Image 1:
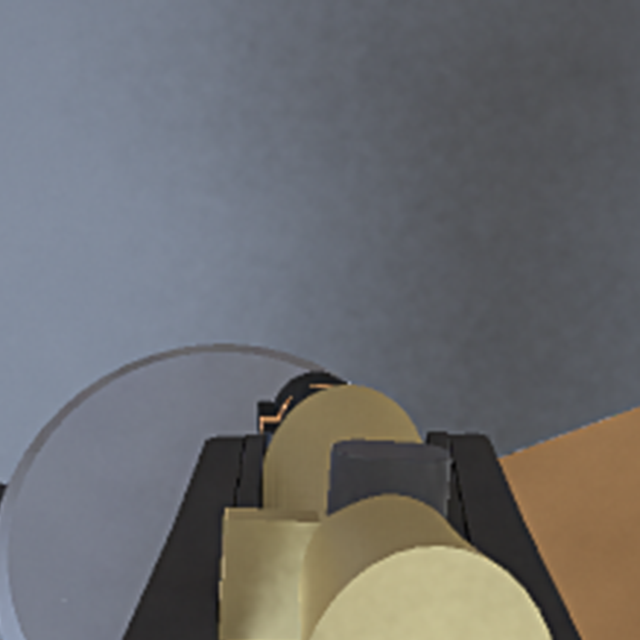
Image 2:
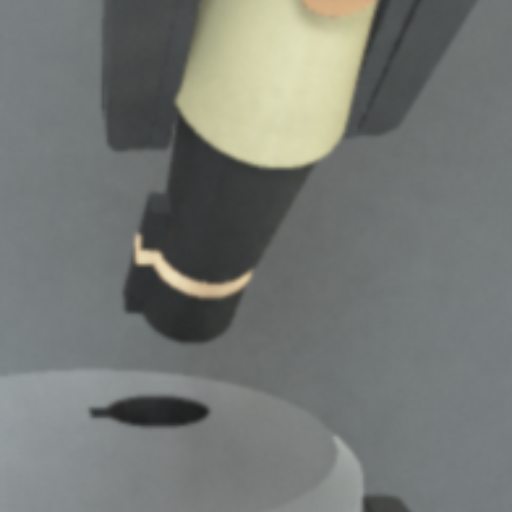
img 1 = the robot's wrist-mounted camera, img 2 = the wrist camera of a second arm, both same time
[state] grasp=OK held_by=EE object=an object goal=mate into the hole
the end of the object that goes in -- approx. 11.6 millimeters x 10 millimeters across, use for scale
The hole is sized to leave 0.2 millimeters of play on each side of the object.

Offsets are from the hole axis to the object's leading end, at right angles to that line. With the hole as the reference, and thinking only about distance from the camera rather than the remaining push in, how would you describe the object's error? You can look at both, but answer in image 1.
Further from the camera than the target

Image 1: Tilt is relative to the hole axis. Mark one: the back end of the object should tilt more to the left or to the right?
left

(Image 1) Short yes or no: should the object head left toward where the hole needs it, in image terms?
Yes

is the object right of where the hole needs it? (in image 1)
yes

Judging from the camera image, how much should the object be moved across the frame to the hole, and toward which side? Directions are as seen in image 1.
4 mm toward the left

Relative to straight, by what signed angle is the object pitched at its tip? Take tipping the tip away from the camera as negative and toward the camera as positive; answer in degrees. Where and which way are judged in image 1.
-38.1°

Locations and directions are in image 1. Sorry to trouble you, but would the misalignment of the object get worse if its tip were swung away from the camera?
Yes

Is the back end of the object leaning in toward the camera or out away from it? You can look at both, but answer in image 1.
toward
